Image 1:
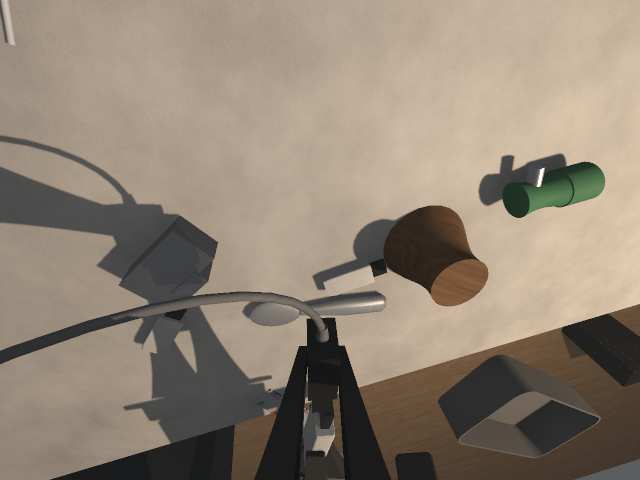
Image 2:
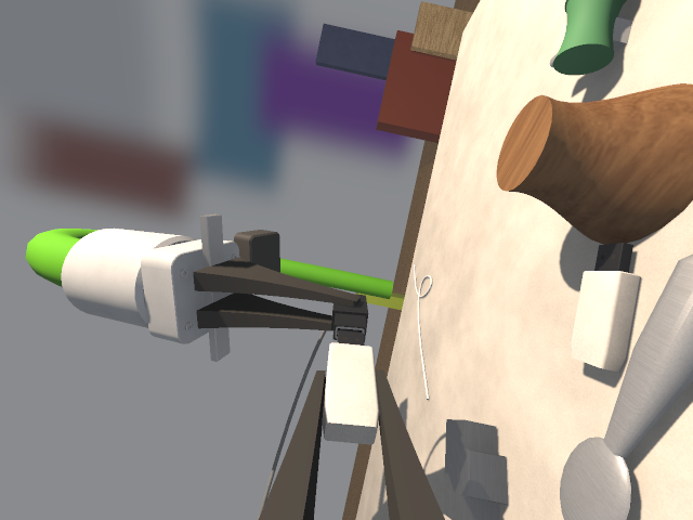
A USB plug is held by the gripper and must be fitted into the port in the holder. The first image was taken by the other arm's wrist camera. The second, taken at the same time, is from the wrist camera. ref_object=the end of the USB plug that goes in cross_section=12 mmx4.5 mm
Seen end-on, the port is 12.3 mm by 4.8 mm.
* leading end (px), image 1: [328, 403]
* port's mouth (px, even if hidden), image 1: [320, 394]
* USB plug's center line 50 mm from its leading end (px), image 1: [311, 449]
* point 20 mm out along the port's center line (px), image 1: [320, 416]
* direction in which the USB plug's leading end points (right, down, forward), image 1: [0.18, -0.82, -0.54]
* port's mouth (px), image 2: [349, 333]
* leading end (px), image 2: [350, 335]
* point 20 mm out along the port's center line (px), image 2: [349, 355]
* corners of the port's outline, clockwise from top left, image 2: [337, 328], [362, 330], [361, 339], [336, 337]
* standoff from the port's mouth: 8.4 mm
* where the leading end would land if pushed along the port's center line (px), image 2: [350, 326]
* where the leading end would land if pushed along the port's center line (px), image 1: [328, 393]

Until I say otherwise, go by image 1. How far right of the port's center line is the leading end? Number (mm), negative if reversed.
3.7

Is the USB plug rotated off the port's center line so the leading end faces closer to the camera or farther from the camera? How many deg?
farther, 1°

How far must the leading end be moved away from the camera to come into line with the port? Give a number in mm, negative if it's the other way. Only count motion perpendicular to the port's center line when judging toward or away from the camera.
-0.5

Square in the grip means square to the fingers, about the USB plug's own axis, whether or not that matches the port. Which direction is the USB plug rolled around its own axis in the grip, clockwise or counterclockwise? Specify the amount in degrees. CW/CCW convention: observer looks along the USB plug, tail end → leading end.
clockwise, 7°

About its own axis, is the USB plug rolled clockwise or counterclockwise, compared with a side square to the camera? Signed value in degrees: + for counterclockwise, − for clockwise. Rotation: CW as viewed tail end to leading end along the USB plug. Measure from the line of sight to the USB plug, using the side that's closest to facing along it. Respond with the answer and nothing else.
-27
